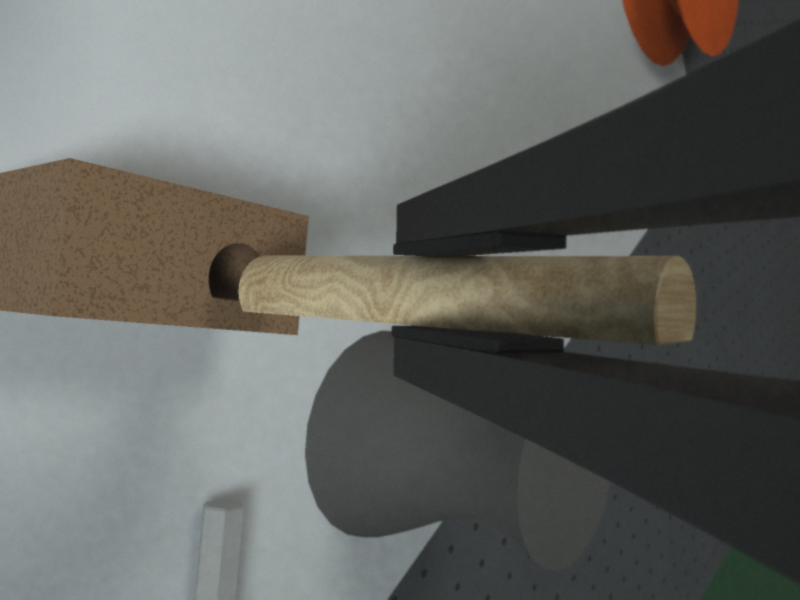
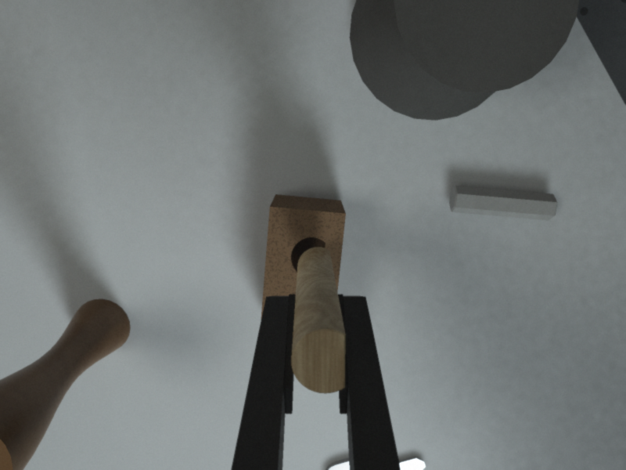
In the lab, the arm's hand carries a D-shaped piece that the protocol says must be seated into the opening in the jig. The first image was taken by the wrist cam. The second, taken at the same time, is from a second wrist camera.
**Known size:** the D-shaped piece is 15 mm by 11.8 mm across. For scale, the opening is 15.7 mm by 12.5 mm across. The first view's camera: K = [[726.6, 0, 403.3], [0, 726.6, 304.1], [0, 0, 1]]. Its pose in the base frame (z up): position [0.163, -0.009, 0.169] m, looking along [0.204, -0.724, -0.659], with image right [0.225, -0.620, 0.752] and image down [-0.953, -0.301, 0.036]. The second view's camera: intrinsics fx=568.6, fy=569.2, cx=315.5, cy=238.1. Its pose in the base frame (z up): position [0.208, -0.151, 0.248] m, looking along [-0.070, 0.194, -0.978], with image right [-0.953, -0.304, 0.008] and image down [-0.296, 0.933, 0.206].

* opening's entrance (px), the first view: [239, 279]
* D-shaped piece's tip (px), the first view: [266, 290]
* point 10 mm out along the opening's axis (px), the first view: [268, 279]
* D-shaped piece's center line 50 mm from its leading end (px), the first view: [458, 300]
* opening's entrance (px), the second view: [311, 257]
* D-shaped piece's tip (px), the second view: [317, 266]
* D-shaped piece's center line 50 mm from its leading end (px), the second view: [321, 309]
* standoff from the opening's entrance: 10.7 mm
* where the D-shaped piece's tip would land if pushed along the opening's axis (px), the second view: [317, 259]
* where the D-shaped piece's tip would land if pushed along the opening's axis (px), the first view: [236, 289]
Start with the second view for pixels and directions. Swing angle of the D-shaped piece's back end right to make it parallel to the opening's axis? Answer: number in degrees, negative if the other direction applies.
0
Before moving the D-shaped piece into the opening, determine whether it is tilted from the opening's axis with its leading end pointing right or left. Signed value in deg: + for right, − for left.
0
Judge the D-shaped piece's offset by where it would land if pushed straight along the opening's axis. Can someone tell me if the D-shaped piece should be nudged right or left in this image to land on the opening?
It should be nudged left.
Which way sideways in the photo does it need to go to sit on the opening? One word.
left
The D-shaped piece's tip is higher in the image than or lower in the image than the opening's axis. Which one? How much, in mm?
lower, 0.8 mm
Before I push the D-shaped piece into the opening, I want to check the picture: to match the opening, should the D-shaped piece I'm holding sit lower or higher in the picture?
higher
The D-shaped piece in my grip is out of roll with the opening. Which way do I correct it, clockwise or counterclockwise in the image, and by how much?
Clockwise, by 5°.
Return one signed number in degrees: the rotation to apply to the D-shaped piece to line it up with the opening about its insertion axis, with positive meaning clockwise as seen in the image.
5
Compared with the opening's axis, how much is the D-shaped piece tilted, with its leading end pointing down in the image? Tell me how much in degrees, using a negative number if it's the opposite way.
1
